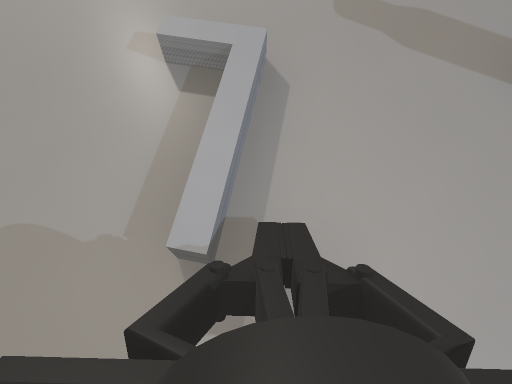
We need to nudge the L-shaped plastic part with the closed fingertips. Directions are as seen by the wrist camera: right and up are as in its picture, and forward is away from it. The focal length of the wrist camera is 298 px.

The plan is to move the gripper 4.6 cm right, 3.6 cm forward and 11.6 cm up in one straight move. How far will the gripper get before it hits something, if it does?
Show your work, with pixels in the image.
Path of the gripper's tip: (281, 236) to (361, 12)
Height above the table: 1.2 cm to 3.0 cm
Nothing is in the way.
Answer: All the way

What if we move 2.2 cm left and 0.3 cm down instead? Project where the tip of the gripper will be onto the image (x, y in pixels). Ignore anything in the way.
(229, 242)

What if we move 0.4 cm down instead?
(281, 244)

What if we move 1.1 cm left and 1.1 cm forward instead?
(255, 232)

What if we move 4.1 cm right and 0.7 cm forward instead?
(370, 233)

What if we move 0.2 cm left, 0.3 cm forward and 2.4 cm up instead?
(275, 178)
